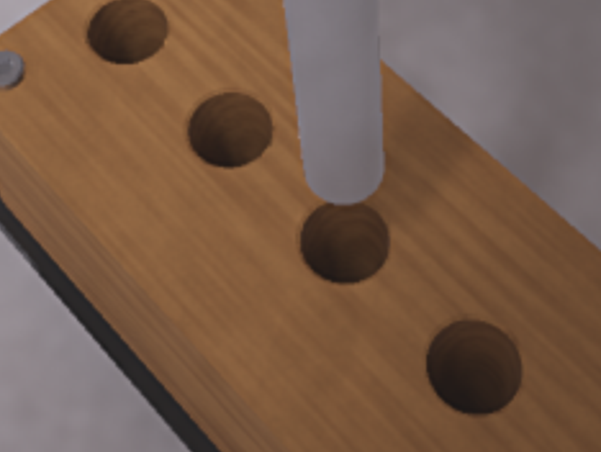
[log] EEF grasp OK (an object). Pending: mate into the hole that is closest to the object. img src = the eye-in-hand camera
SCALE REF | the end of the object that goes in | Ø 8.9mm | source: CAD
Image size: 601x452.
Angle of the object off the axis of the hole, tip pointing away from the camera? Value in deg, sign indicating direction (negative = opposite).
-5

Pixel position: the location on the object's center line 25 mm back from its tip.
(333, 33)

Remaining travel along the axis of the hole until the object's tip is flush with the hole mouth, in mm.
17.0 mm

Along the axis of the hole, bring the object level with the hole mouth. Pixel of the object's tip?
(340, 237)

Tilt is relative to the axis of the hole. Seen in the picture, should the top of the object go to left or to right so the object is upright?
right

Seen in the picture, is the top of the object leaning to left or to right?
left

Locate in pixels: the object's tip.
(344, 173)

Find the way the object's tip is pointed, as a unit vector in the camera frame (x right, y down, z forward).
[0.06, 0.67, 0.74]

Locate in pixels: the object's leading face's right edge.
(380, 174)

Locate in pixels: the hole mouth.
(345, 238)

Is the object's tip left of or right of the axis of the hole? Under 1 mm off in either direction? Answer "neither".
neither

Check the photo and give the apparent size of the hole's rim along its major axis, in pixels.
91 px

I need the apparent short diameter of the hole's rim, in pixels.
84 px
